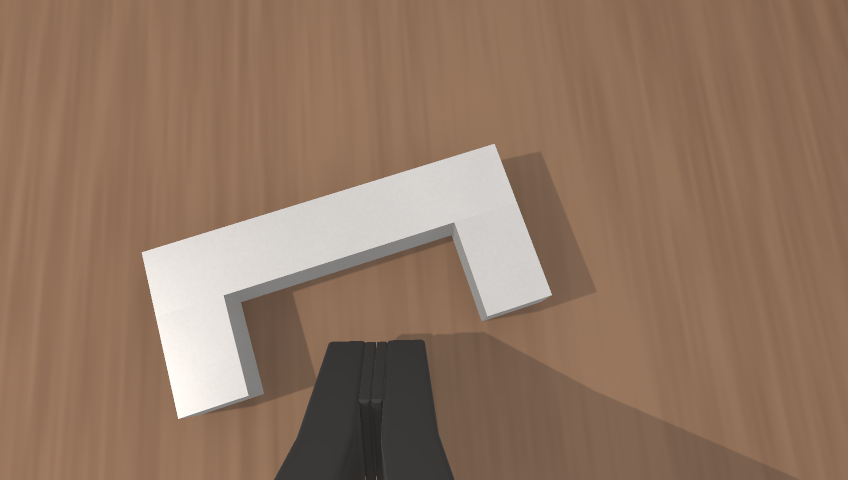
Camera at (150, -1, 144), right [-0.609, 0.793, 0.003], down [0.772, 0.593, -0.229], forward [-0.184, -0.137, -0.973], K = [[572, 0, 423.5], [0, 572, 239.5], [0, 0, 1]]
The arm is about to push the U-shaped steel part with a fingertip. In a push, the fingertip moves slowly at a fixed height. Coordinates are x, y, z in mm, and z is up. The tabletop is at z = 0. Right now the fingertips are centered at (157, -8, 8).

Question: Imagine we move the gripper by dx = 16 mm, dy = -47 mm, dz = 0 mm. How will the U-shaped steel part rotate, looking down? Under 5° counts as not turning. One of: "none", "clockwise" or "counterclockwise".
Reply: clockwise
